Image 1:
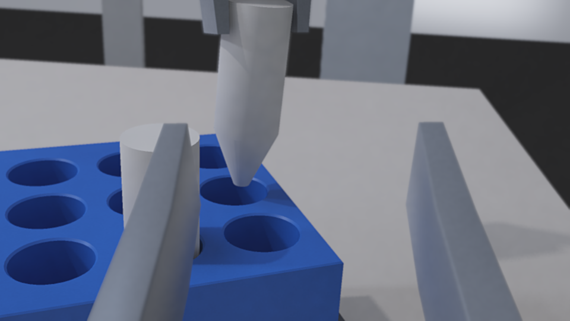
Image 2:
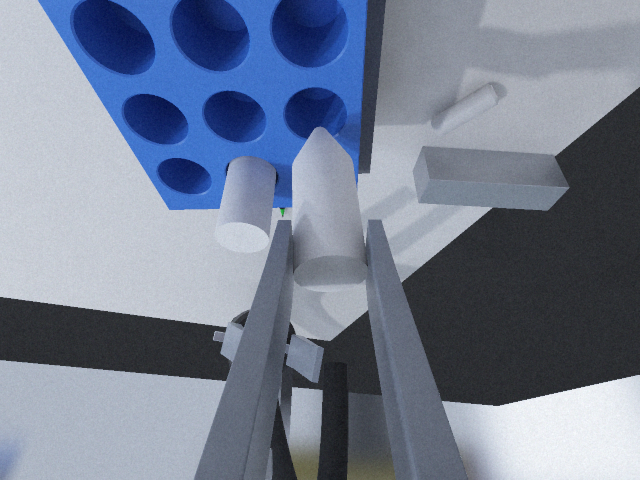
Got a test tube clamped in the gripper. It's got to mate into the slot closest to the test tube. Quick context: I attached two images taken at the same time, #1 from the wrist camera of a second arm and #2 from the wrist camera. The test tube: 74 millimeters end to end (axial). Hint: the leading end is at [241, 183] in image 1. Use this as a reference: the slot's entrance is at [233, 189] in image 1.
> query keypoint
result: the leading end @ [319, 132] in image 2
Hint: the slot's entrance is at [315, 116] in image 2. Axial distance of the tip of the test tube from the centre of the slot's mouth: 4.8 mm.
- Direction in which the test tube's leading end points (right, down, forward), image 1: [-0.11, 0.92, 0.37]
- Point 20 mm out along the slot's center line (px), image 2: [315, 147]
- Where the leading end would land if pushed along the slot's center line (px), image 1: [241, 193]
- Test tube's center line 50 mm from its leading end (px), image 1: [252, 63]
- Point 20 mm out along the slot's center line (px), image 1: [234, 144]
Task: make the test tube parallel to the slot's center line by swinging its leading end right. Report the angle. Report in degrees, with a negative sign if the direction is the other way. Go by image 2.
3.6
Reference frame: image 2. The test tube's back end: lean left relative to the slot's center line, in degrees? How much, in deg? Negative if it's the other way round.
-3.6
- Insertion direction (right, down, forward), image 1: [-0.05, 0.92, 0.39]
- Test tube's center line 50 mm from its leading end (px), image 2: [326, 220]
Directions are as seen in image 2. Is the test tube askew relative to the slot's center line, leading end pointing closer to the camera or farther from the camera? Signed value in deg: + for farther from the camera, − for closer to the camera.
0.2
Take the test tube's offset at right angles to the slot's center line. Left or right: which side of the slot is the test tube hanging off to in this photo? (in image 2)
right
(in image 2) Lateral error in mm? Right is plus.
1.9 mm
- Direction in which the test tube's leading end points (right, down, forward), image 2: [-0.05, -0.83, 0.56]
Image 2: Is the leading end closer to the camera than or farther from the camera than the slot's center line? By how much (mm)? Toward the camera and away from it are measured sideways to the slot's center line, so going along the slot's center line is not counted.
Farther, 4.8 mm
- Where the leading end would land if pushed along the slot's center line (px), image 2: [320, 125]
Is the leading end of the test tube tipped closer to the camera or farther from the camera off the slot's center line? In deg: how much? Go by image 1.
Closer, 1.0 degrees
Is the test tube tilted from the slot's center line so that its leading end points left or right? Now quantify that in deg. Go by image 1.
Left, 3.5 degrees
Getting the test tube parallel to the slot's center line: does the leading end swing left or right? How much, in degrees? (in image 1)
Right, 3.5 degrees
